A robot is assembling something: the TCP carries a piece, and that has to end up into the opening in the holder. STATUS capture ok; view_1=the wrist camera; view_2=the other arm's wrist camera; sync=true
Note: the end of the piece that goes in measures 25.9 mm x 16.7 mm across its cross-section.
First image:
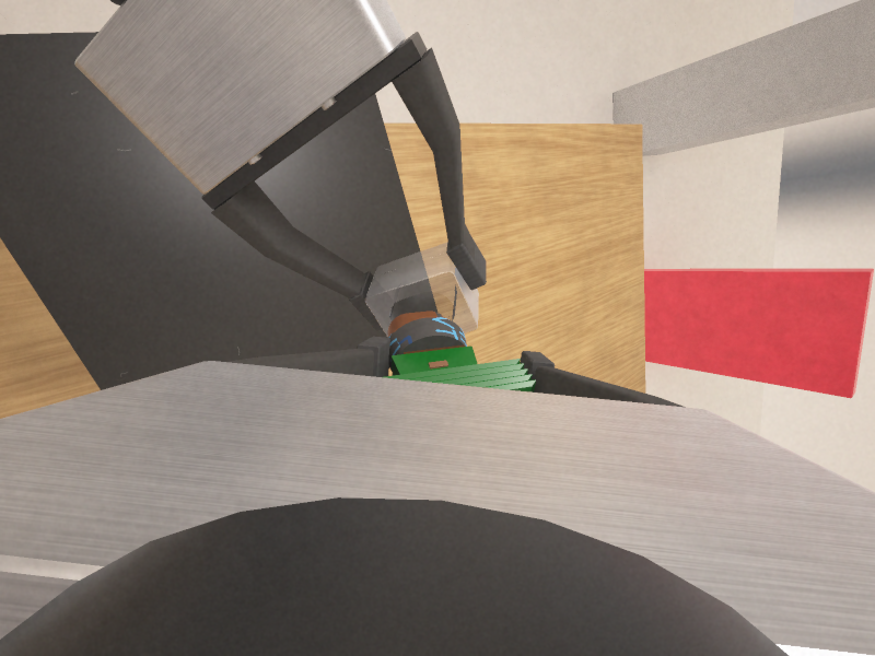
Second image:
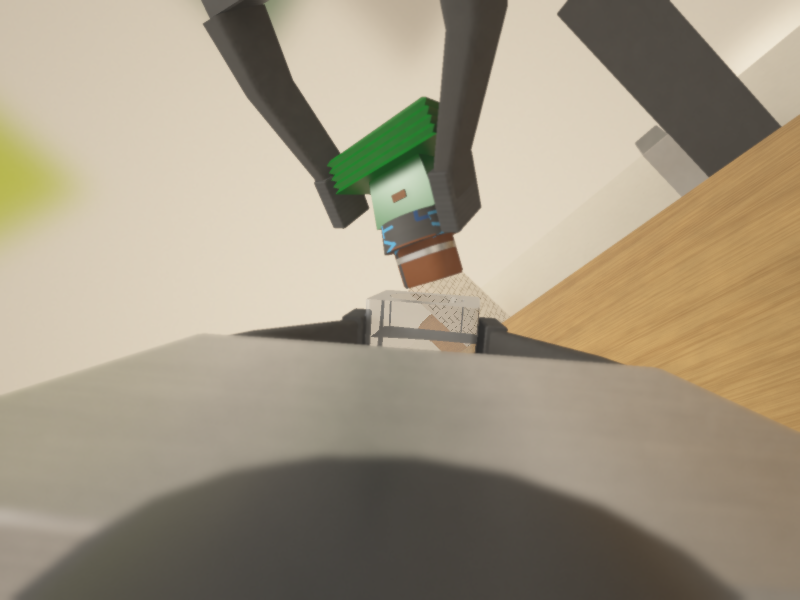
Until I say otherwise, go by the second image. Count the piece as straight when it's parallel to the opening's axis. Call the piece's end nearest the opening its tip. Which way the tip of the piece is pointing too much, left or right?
It points too much to the right.

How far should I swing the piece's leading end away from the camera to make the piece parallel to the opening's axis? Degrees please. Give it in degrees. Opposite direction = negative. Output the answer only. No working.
4

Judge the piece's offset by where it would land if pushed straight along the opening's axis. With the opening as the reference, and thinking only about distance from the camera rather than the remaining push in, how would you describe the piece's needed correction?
Closer to the camera

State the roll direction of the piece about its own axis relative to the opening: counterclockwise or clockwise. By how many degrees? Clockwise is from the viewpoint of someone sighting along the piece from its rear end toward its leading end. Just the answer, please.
clockwise, 26°

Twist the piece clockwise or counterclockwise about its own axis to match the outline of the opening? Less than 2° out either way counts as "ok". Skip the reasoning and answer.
counterclockwise

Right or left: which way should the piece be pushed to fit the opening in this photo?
It should be pushed to the left.

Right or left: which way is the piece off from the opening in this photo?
It's off to the right.
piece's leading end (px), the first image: [417, 328]
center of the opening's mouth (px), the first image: [421, 314]
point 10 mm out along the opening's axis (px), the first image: [419, 328]
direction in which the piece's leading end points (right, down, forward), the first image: [-0.26, -0.54, 0.80]
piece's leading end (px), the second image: [433, 280]
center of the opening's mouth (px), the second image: [426, 297]
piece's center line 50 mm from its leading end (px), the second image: [396, 157]
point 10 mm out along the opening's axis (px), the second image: [428, 272]
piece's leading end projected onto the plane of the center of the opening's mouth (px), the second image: [432, 297]
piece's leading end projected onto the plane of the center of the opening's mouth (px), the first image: [419, 318]
